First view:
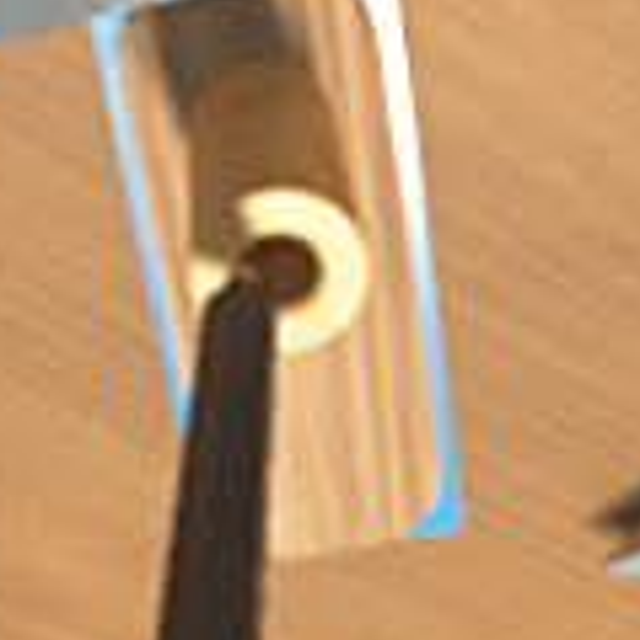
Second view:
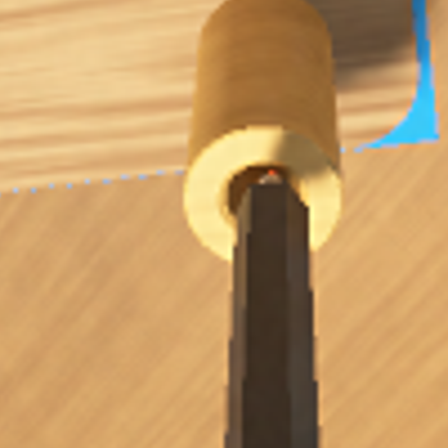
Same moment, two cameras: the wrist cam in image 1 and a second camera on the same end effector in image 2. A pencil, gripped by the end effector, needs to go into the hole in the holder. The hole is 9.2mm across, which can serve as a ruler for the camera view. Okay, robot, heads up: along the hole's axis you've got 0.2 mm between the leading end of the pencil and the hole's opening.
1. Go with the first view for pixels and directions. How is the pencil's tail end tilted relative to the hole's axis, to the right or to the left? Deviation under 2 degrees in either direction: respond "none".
left
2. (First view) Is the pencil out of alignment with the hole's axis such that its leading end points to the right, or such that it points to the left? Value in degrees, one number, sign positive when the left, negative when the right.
-4.1
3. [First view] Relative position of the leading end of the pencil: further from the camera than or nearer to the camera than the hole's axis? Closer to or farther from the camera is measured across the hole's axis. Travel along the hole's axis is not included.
nearer
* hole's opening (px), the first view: (279, 274)
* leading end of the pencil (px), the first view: (245, 267)
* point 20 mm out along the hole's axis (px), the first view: (289, 360)
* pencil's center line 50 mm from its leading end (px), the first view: (221, 522)
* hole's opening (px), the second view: (263, 200)
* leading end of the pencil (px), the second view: (271, 174)
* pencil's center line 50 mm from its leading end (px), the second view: (271, 391)
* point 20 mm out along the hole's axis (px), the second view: (262, 287)
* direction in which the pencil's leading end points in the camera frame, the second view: [0.00, -0.45, 0.89]
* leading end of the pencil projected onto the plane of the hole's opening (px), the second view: (271, 174)
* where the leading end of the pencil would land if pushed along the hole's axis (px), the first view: (245, 267)
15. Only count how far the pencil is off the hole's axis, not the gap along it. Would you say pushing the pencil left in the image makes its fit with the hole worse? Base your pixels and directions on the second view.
No
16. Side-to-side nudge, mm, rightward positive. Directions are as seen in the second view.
-1 mm
